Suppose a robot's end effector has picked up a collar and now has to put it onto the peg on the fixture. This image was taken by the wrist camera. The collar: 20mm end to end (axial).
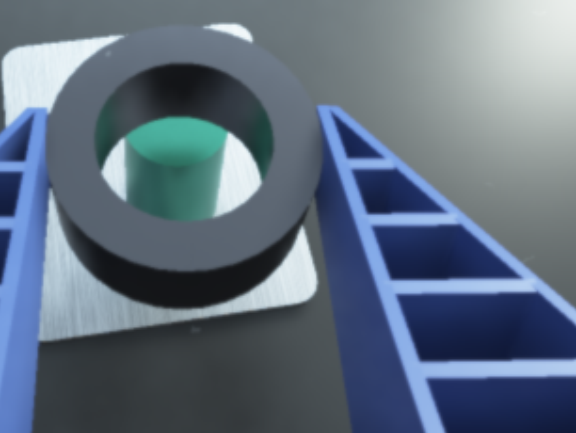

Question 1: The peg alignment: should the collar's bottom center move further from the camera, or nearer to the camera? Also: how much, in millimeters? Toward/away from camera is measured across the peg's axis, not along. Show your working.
Bottom at (180, 187), peg at (176, 119)
Gap along the axis ≈ 12.5 mm
Pushed straight on, it lands at (178, 216)
Its miss has a component of 96.2 px nearer to the camera
Scale that way ≈ 4.18 px/mm
Offset = 96.2 / 4.18 = 23.0 mm
Final answer: 23.0 mm further

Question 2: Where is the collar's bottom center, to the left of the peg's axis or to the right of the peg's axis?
right

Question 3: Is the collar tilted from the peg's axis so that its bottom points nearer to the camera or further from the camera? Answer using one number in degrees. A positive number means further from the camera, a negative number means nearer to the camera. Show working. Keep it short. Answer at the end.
If it were straight, the collar would be seen about 28° from end-on
It's seen about 25° from end-on
Its top leans 28 - 25 = 3° nearer to the camera, so its bottom points further from the camera
Final answer: +3
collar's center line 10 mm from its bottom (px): (182, 163)
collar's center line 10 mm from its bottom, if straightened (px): (182, 160)
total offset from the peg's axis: 23.1 mm
